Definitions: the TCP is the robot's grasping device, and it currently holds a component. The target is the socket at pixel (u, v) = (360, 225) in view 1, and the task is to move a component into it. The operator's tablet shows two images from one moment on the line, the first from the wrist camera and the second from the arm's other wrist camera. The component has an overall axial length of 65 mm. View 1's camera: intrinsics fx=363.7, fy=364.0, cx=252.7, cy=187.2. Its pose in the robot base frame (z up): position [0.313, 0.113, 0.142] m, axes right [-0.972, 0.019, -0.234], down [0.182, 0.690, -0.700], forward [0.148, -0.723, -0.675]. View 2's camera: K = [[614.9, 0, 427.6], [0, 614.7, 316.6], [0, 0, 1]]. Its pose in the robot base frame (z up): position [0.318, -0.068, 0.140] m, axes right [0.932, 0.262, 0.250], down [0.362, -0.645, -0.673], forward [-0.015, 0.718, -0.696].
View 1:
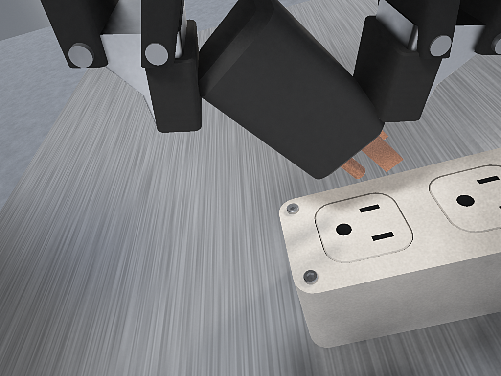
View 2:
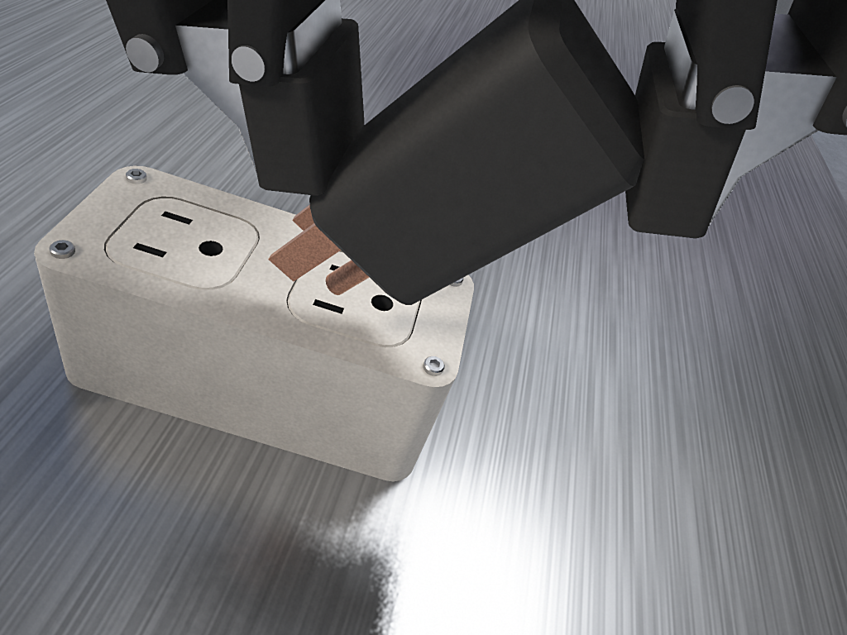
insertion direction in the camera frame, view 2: [-0.25, 0.67, 0.70]
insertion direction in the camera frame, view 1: [0.23, 0.70, 0.67]
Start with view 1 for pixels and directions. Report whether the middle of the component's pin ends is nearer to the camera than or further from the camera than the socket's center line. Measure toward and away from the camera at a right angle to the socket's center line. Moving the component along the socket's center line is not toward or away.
further
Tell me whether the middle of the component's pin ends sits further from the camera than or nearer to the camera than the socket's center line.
further
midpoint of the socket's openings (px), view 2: (357, 295)
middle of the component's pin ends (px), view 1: (374, 162)
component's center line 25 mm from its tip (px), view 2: (401, 206)
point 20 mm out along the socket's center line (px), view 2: (374, 228)
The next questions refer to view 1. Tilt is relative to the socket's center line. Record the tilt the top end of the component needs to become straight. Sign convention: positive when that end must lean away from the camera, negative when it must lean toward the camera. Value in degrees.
10°
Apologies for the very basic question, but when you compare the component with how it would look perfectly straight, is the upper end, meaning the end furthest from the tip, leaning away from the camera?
No
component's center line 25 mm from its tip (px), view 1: (326, 121)
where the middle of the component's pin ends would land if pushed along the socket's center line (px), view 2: (303, 318)
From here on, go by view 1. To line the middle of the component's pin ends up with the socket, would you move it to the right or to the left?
left
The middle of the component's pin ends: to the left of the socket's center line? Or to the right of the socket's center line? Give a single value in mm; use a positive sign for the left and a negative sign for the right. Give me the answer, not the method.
-5.0
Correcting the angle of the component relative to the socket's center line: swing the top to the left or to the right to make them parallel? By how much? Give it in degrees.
right, 33°
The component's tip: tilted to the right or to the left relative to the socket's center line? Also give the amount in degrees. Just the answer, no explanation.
right, 33°
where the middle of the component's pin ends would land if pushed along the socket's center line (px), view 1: (374, 194)
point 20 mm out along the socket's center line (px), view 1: (358, 183)
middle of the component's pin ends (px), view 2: (312, 266)
